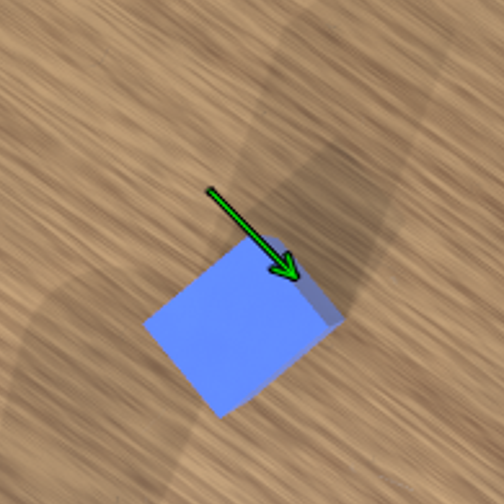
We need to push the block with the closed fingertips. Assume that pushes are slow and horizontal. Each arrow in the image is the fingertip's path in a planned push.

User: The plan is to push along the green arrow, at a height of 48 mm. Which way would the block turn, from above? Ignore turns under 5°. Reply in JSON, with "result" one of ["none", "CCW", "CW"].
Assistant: {"result": "CW"}
